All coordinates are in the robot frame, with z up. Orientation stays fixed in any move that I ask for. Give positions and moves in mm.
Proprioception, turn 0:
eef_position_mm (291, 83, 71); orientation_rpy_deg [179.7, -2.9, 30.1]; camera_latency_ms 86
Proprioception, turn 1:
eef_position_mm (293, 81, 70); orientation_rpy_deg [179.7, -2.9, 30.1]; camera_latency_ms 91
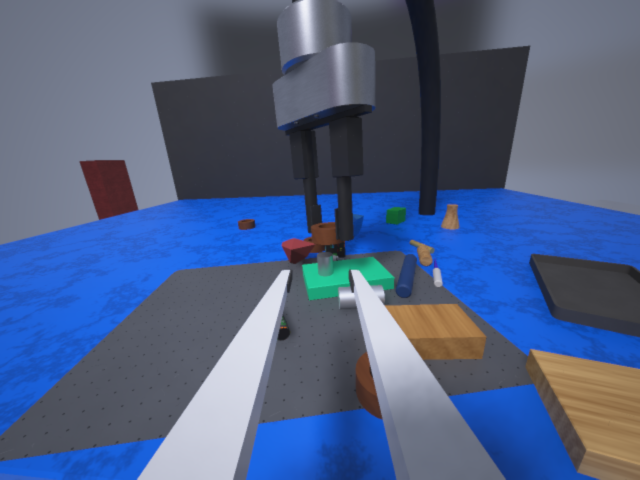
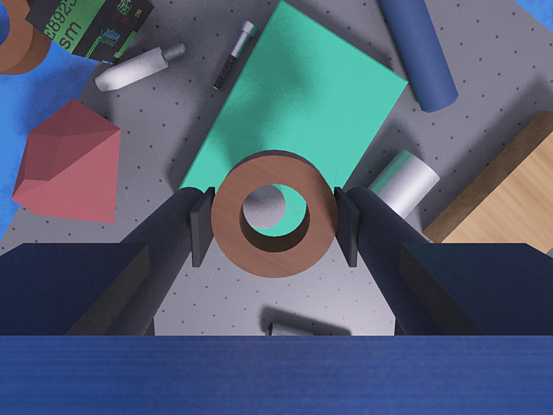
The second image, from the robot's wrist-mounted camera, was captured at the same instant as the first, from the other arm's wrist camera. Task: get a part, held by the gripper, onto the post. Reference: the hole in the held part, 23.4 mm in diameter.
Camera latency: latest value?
91 ms
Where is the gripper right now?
(293, 81, 70)
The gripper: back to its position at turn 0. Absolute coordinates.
(291, 83, 71)
